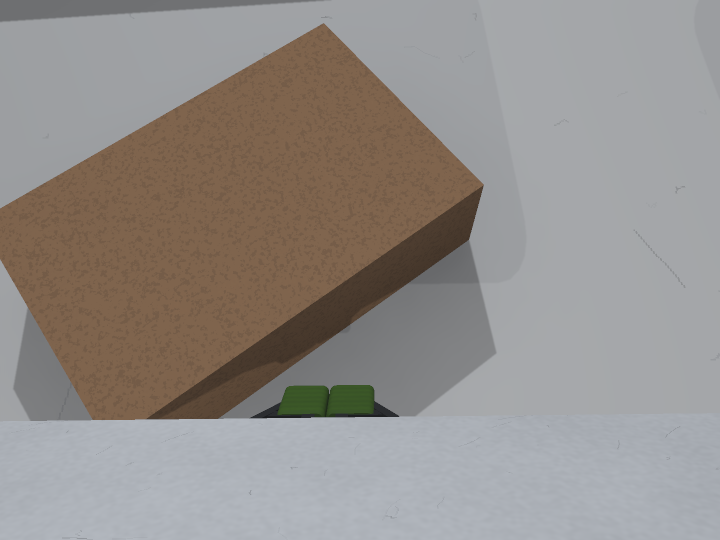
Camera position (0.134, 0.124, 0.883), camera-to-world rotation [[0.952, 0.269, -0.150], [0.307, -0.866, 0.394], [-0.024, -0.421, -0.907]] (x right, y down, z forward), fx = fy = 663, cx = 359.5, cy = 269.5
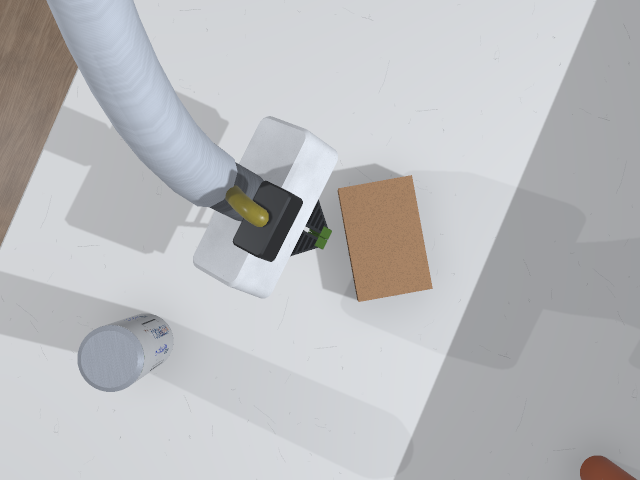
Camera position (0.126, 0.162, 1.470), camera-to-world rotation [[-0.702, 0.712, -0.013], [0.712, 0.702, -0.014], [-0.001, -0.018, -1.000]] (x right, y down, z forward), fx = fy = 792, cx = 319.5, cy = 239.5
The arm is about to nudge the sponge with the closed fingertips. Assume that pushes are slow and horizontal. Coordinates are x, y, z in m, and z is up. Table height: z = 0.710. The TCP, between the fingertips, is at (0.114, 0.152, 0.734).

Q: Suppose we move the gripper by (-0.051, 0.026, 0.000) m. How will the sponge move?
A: It slides, and turns clockwise by about 30° (seen from above).

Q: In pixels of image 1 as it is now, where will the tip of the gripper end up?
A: (171, 254)

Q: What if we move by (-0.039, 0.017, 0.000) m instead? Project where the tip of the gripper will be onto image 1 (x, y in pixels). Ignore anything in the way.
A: (203, 299)

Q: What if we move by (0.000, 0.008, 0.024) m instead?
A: (335, 348)
